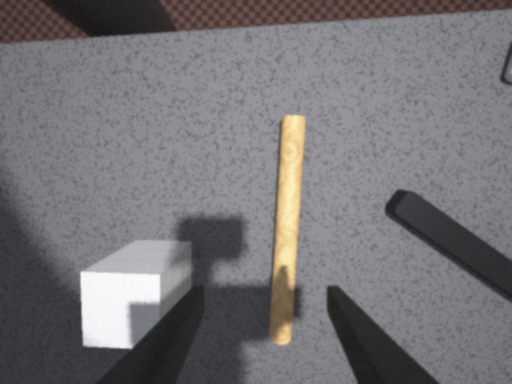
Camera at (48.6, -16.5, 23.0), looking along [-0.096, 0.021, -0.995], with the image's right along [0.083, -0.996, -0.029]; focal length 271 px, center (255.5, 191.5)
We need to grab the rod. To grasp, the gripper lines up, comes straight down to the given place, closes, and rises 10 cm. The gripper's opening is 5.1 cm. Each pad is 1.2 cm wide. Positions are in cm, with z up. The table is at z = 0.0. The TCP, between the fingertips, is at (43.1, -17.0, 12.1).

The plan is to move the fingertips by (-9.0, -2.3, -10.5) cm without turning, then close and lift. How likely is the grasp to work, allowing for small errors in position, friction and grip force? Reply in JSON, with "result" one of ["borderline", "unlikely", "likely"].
{"result": "borderline"}

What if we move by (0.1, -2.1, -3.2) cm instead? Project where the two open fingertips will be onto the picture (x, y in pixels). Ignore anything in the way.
(256, 271) and (352, 271)

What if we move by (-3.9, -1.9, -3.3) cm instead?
(247, 339) and (339, 340)
